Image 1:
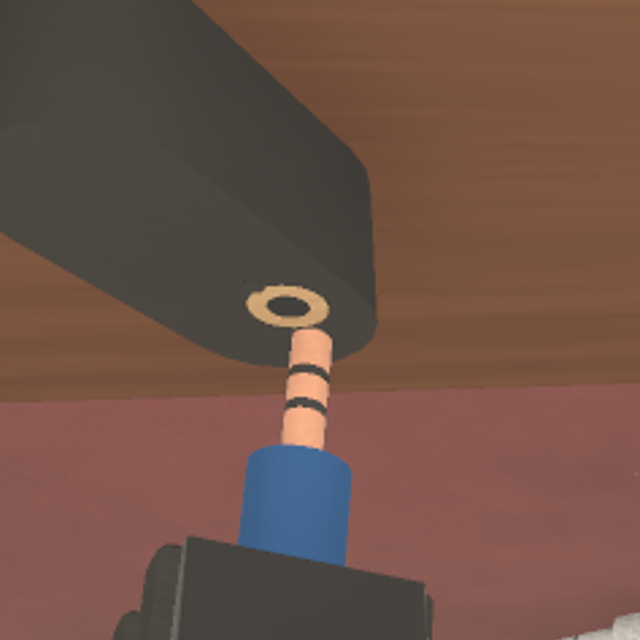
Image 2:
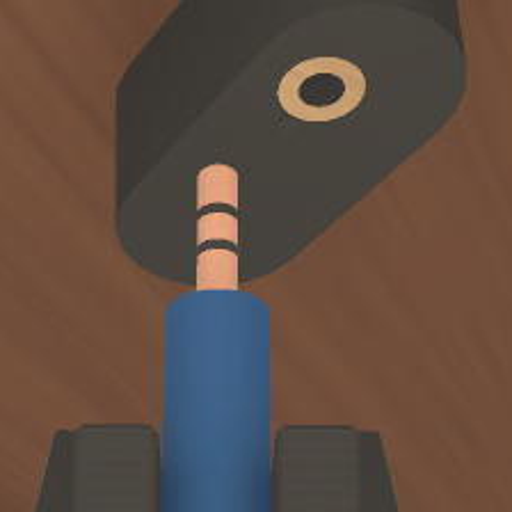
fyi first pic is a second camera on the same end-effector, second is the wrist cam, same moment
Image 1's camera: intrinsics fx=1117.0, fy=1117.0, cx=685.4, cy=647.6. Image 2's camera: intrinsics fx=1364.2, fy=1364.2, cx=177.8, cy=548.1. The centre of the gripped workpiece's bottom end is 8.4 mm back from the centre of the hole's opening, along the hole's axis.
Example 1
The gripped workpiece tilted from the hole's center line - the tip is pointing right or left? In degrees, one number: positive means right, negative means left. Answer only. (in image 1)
6
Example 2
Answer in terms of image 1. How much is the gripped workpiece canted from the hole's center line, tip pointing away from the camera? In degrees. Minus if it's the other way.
4
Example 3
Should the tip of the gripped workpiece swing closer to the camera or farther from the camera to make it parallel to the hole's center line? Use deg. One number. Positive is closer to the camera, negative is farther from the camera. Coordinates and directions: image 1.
4
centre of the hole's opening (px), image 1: (288, 306)
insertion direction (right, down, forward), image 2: [-0.02, -0.90, 0.43]
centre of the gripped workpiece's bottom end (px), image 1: (312, 335)
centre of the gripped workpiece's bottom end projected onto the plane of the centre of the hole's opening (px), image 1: (309, 255)
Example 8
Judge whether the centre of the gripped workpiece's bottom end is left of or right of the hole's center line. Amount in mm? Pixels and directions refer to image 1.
2.1 mm right
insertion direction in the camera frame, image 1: [-0.11, -0.97, 0.23]
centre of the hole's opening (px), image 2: (321, 89)
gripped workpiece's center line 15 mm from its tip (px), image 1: (299, 479)
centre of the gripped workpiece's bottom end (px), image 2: (218, 172)
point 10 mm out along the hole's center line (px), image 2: (329, 177)
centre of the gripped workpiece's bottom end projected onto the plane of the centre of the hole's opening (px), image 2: (214, 99)
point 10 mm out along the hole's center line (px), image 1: (291, 396)
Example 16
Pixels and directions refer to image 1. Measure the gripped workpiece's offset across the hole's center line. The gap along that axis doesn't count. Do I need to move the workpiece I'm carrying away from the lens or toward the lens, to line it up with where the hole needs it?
I need to move it away from the lens.
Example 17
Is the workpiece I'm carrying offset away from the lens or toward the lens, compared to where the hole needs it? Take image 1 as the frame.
It's offset toward the lens.
